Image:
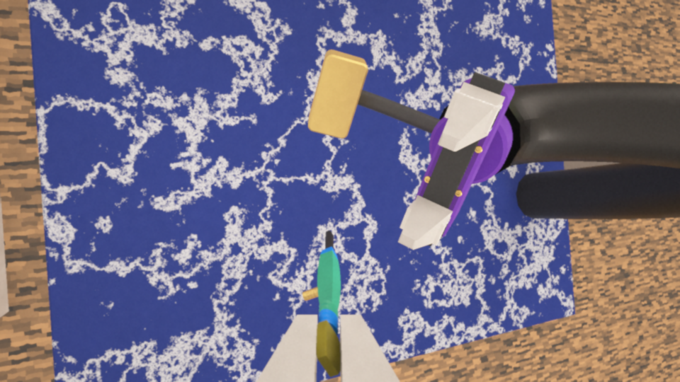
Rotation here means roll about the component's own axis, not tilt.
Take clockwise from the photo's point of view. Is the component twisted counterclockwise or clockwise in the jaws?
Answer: Counterclockwise

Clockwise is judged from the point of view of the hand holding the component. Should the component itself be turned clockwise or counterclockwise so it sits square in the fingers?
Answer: Clockwise

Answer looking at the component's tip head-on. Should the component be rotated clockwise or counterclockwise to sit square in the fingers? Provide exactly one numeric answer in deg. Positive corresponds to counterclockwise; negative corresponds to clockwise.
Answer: 25.2

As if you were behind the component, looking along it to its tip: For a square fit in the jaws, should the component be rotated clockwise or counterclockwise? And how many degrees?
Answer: Clockwise, 25.2 degrees
